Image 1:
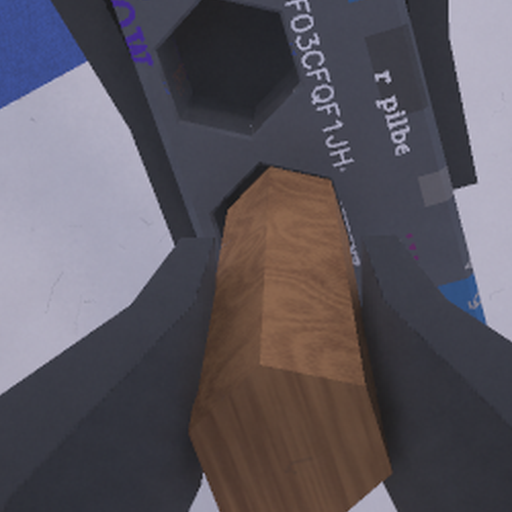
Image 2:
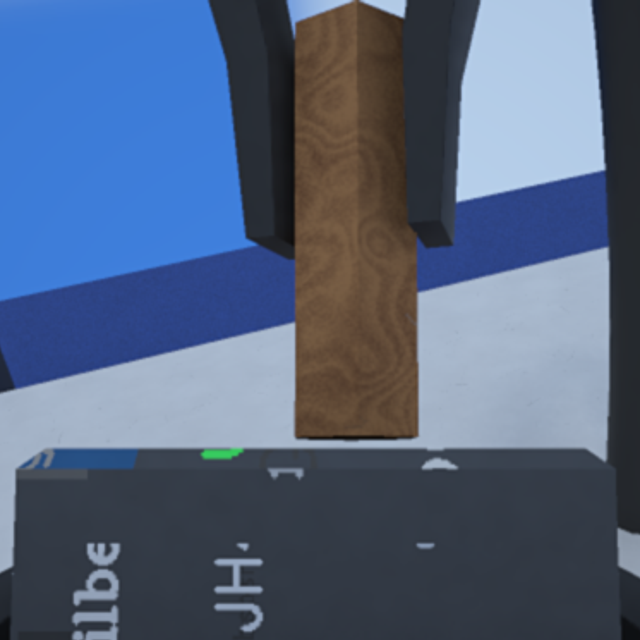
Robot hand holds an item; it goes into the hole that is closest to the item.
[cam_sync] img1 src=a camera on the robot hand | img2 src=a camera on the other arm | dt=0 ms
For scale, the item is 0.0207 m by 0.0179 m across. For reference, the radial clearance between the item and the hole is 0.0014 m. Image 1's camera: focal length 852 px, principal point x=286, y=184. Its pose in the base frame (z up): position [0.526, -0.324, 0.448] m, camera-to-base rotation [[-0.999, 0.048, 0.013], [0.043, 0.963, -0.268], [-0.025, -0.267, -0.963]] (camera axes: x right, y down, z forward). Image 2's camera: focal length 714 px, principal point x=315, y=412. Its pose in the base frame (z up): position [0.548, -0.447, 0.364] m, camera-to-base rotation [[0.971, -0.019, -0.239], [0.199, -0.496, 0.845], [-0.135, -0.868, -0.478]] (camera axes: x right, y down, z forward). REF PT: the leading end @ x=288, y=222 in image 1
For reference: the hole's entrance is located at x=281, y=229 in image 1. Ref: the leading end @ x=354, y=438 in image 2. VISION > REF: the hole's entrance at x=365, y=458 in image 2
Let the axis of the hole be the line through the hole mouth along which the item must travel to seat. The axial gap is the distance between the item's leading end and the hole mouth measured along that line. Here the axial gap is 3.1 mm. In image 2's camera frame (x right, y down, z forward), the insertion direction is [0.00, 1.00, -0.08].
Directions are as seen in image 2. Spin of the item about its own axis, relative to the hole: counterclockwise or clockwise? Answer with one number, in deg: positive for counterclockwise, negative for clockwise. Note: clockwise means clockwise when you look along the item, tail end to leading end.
0

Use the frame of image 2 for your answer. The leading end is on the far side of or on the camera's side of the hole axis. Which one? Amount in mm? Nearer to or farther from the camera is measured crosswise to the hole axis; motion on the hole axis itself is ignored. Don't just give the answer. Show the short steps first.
Image 2: leading end at x=354, y=438, hole at x=365, y=458
Image 1: leading end at x=288, y=222, hole at x=281, y=229
Let g be the gap along the axis, d the offset away from image 2's camera, and s the offset to the right in image 2
s ≈ -1.7 mm
In image 2 it looks 3.1 mm out along the axis: 1.0 g - 0.01 d = 3.1
In image 1 it looks -1.0 mm out along the axis: 0.37 g + 0.9 d + 0.22 s = -1.0
Solving: g = 3.1 mm, d = -2.0 mm
Answer: Camera's side, 2.0 mm

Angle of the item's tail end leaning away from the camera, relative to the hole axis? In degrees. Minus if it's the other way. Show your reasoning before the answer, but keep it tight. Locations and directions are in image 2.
Leading end at x=354, y=438
50 mm back along its center line: x=353, y=118
If it were straight, that would be at x=353, y=118
The difference has a component of 0.0 px away from the camera
At about 3.12 px/mm, that's 0.0 / 3.12 = 0.0 mm
Its tail end leans asin(0.0 / 50) = 0° that way
Answer: 0
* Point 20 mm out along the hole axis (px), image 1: x=280, y=278
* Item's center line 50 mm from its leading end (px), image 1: x=290, y=384
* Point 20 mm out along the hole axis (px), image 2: x=365, y=329
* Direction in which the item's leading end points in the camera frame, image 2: [0.00, 1.00, -0.08]
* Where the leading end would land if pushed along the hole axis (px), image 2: x=354, y=458
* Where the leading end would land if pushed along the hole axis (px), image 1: x=287, y=216

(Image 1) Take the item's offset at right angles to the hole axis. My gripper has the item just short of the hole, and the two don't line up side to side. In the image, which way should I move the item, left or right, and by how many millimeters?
Left, 1.2 mm

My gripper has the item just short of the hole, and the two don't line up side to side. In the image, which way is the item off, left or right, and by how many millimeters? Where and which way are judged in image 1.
Right, 1.2 mm
